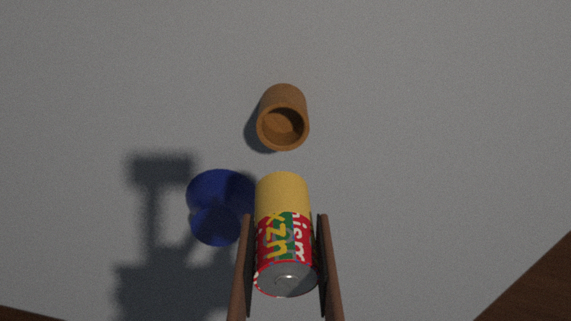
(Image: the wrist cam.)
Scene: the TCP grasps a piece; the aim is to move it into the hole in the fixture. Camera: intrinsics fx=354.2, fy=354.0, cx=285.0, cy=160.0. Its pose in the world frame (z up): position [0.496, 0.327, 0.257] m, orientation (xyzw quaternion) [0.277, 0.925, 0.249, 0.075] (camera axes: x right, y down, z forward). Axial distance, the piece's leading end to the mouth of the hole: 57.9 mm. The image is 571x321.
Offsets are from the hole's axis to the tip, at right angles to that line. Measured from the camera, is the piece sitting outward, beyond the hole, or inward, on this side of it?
Outward

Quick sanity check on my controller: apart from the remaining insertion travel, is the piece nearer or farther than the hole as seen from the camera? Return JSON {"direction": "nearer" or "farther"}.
{"direction": "farther"}

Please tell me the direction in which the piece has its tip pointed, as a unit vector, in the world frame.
[-0.04, -0.15, -0.99]

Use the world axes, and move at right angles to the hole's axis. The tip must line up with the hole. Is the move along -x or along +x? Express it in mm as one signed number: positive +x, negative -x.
-4.2

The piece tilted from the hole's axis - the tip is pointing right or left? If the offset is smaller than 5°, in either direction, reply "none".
none

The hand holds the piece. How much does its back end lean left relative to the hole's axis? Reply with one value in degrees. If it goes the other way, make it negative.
-3

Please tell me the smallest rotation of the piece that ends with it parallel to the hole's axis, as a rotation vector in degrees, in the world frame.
[9, -2, 0]

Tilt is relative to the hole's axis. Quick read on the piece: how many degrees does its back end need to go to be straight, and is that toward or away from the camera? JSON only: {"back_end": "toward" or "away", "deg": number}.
{"back_end": "toward", "deg": 9}

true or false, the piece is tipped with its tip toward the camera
true

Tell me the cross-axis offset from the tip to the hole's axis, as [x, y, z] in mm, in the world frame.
[-4.2, -5.8, 0.0]

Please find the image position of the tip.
(281, 190)

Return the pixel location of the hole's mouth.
(282, 128)

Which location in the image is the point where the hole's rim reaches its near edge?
(283, 108)

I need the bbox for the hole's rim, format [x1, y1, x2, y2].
[261, 108, 304, 146]

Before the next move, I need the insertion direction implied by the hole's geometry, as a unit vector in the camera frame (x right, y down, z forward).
[0.00, -0.50, 0.86]

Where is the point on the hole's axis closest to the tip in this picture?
(282, 178)

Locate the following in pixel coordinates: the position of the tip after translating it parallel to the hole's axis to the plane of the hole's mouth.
(282, 138)
